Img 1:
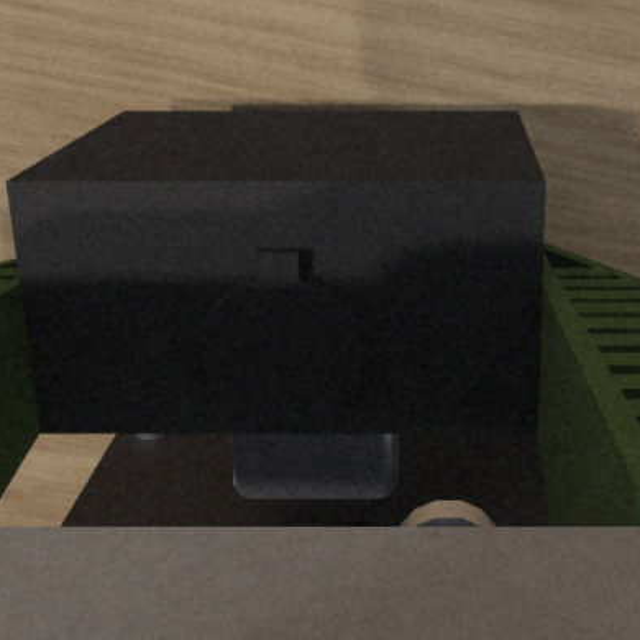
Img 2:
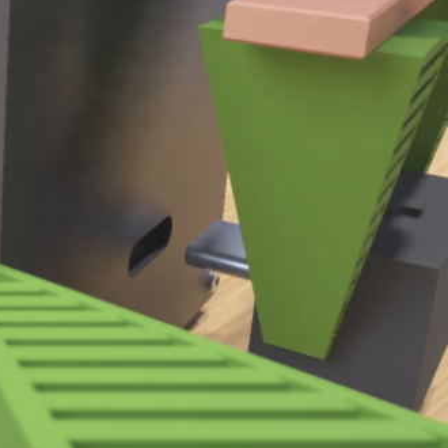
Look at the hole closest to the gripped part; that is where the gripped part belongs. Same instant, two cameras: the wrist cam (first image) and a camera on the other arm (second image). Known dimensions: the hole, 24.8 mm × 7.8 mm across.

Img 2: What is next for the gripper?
Shift the gripped part 3.4 mm toward the bottom of the picture and 15.3 mm nearer to the camera. Then slide it straight in.
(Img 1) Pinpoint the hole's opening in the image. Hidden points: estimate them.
(433, 536)
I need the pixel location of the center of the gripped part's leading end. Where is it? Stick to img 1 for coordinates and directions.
(317, 487)
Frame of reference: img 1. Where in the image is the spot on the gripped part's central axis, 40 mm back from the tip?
(304, 201)
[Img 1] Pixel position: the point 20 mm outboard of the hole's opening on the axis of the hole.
(432, 403)
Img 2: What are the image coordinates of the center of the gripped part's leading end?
(201, 241)
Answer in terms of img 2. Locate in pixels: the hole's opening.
(151, 246)
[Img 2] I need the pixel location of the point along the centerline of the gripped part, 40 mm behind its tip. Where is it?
(405, 290)
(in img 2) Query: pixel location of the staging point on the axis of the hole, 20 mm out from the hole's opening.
(249, 269)
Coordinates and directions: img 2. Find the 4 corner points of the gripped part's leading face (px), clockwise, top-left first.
(186, 246), (217, 217), (215, 236), (183, 265)
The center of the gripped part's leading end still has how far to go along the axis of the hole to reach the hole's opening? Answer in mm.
5.5 mm
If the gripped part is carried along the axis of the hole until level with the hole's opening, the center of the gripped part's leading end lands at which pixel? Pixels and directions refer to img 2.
(175, 235)
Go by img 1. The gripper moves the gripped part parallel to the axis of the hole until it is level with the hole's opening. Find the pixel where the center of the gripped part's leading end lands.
(318, 522)
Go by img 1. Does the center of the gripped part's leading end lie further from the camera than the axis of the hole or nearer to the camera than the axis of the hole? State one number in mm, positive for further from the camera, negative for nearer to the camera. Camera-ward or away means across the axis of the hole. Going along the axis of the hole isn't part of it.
4.1
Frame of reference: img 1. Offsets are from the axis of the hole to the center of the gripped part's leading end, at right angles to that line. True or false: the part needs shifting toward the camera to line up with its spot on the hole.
True
